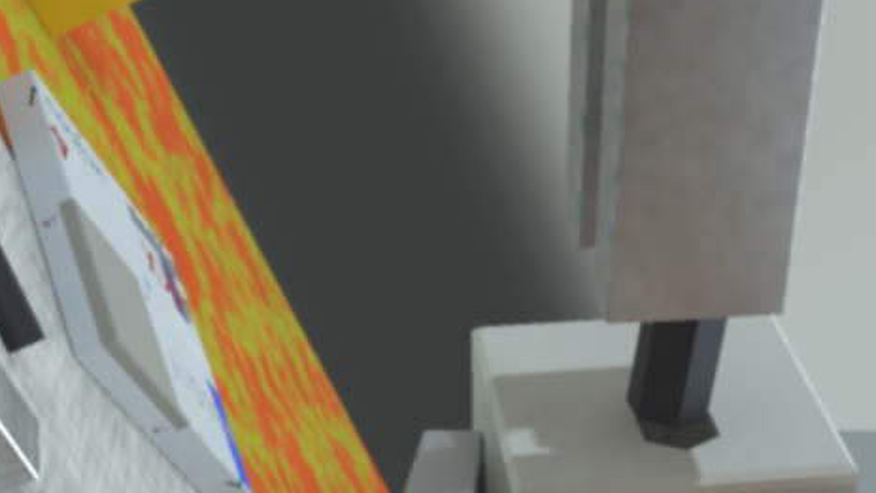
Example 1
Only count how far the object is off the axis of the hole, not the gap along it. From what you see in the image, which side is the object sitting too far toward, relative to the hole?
The left

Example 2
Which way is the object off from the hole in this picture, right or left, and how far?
Left, 1.1 mm

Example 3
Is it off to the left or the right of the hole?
left

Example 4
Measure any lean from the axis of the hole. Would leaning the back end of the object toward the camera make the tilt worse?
No

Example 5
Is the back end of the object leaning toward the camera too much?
No

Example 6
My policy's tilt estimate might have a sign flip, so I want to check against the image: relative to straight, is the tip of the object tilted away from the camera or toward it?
The tip is tilted toward the camera.

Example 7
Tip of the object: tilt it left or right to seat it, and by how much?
Right by 7°
